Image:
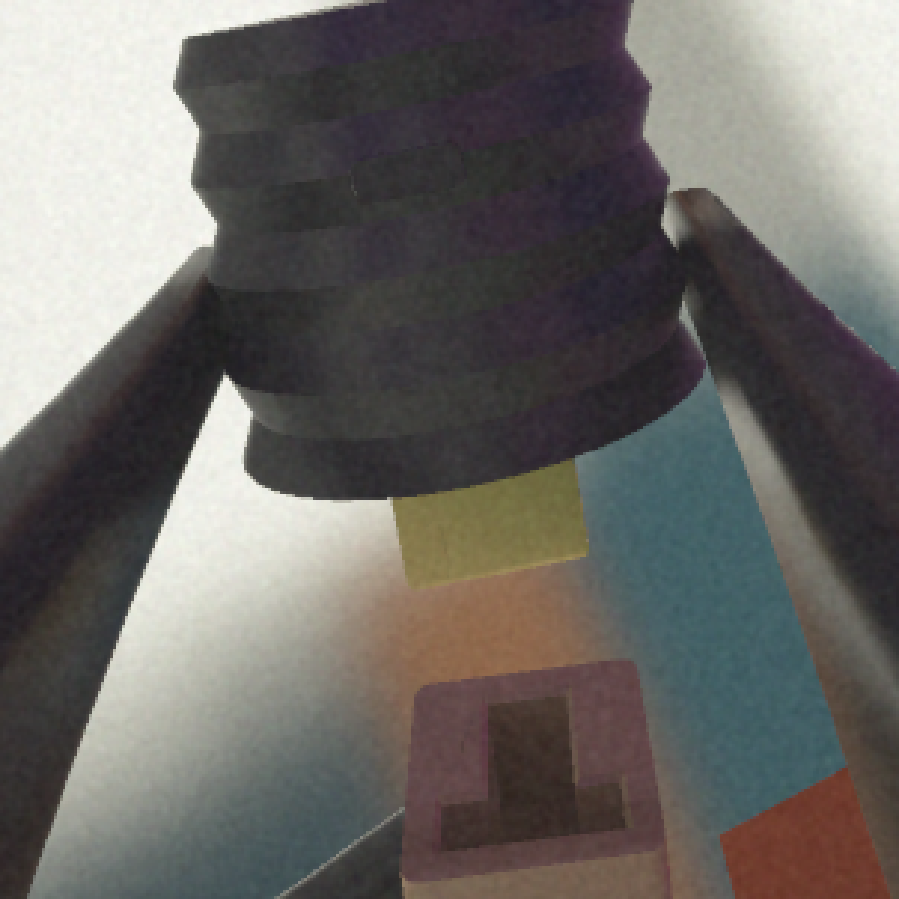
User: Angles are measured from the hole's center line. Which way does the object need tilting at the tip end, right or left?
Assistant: Left
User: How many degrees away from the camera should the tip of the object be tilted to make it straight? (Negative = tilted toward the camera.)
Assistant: 9°
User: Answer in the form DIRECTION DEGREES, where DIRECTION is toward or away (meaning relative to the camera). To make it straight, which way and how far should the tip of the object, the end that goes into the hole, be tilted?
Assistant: away 9
